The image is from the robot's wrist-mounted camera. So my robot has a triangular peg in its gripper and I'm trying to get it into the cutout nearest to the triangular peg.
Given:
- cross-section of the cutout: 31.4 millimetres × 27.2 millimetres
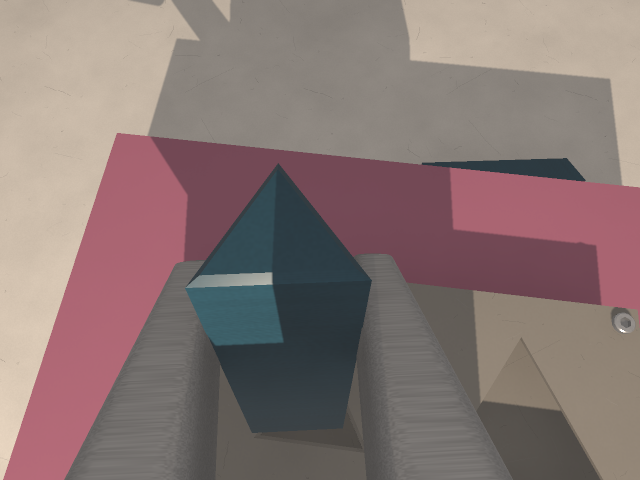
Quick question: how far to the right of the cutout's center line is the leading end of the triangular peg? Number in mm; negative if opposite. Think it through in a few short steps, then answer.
Tip at (297, 405), cutout at (315, 410)
Gap along the axis ≈ 10.5 mm
Pushed straight in, it lands at (298, 407)
Its miss has a component of 16.3 px left
Scale that way ≈ 3.24 px/mm
Offset = 16.3 / 3.24 = 5.0 mm
So: -5.0
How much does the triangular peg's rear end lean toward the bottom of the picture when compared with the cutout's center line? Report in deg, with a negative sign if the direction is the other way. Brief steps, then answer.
Tip at (297, 405)
50 mm back along its center line: (289, 338)
If it were straight, that would be at (284, 387)
The difference has a component of 49.3 px toward the top of the picture
At about 5.05 px/mm, that's 49.3 / 5.05 = 9.8 mm
Its rear end leans asin(9.8 / 50) = 11° that way, so its tip points toward the bottom of the picture
So: -11
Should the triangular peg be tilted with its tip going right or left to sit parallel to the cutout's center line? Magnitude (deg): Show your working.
Tip at (297, 405)
50 mm back along its center line: (289, 338)
If it were straight, that would be at (284, 387)
The difference has a component of 3.7 px right
At about 4.96 px/mm, that's 3.7 / 4.96 = 0.7 mm
Its rear end leans asin(0.7 / 50) = 1° that way, so its tip points left
So: Right, 1°
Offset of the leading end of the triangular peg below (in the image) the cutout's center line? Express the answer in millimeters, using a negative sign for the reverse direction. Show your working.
Tip at (297, 405), cutout at (315, 410)
Gap along the axis ≈ 10.5 mm
Pushed straight in, it lands at (298, 407)
Its miss has a component of 3.0 px toward the top of the picture
Scale that way ≈ 3.41 px/mm
Offset = 3.0 / 3.41 = 0.9 mm
So: -0.9
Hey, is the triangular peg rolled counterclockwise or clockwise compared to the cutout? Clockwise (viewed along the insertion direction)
Counterclockwise
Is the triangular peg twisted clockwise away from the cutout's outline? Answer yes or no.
No
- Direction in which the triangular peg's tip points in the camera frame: [-0.01, 0.55, 0.84]
